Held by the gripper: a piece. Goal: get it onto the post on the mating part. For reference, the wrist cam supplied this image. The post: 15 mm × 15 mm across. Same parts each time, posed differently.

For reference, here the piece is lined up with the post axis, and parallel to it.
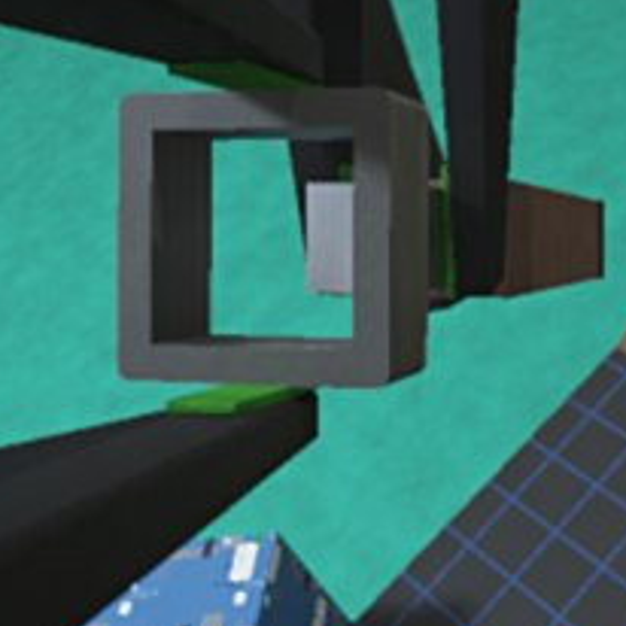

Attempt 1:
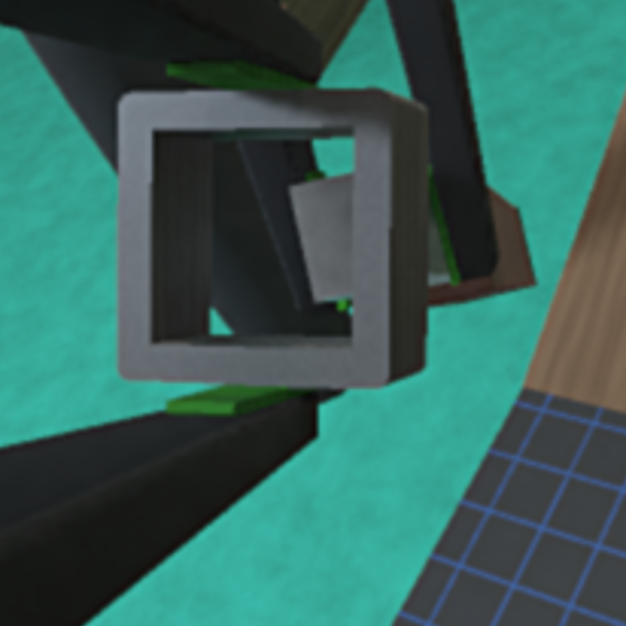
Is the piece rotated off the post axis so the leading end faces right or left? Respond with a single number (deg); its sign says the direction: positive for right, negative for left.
9
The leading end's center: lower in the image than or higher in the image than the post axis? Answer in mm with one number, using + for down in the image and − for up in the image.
1.2
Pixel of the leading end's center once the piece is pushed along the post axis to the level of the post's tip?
(317, 239)
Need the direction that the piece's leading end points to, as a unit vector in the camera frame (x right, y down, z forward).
[0.20, 0.01, 0.98]

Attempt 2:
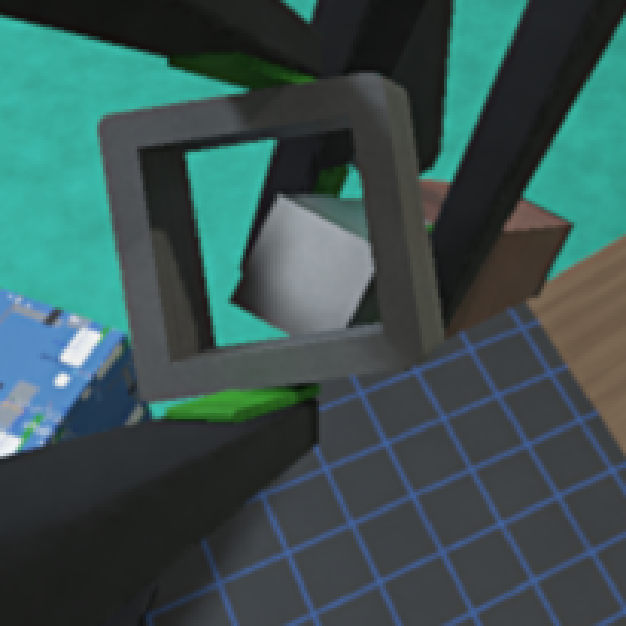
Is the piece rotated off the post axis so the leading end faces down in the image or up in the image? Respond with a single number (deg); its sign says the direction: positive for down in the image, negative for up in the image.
-1
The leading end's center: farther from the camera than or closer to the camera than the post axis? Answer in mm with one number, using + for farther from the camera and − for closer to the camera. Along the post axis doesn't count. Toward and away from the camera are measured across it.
-0.8
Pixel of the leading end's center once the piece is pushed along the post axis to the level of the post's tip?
(306, 235)
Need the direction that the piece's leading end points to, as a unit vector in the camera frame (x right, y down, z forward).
[0.07, -0.03, 1.00]

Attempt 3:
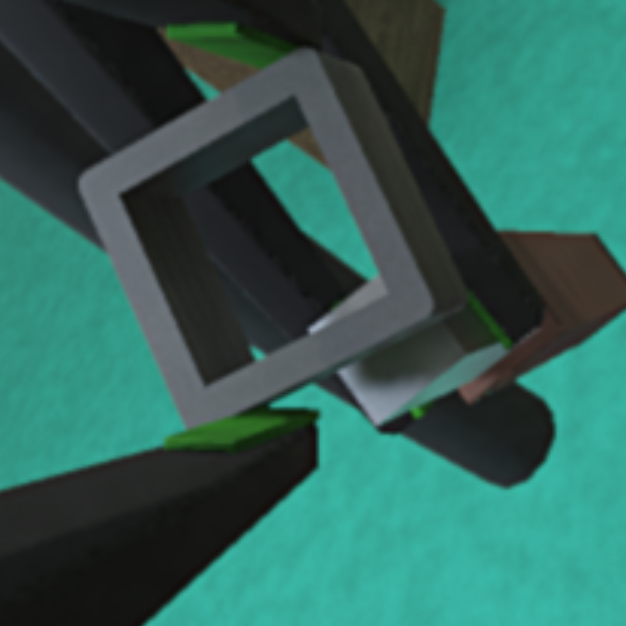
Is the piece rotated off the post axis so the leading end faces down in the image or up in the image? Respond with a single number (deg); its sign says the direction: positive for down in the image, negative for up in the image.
-1
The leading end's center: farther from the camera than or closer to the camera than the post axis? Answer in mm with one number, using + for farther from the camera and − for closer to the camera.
6.2
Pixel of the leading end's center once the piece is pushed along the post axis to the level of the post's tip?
(328, 241)
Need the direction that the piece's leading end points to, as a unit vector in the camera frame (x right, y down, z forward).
[0.21, 0.00, 0.98]

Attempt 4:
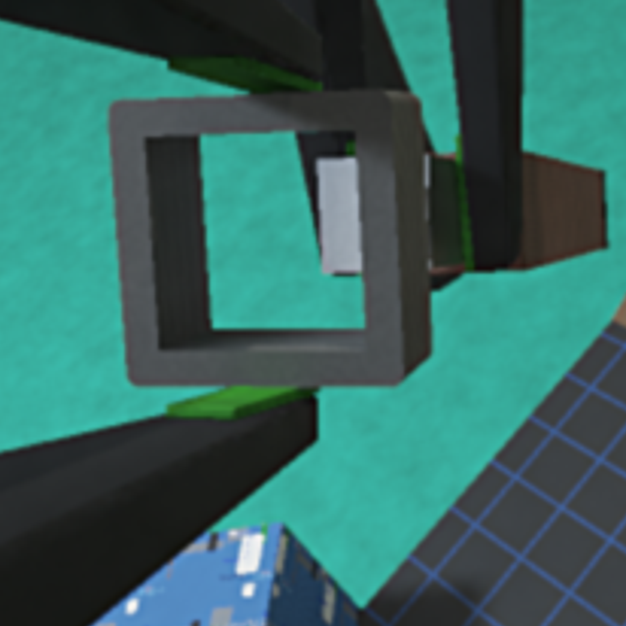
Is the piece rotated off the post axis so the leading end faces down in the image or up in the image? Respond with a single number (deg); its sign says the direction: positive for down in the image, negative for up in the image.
-5
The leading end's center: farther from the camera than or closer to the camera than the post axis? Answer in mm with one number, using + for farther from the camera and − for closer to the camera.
4.7
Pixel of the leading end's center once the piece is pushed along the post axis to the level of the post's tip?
(340, 229)
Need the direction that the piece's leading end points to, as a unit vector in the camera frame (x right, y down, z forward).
[0.14, -0.10, 0.99]
